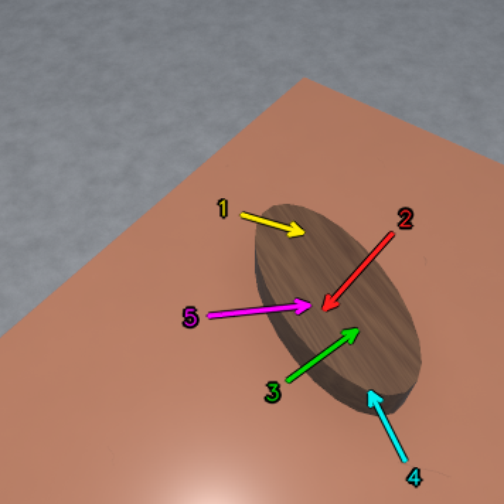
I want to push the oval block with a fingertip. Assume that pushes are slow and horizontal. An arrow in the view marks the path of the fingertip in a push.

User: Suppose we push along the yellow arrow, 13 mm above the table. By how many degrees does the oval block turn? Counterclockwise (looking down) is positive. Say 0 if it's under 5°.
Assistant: -17
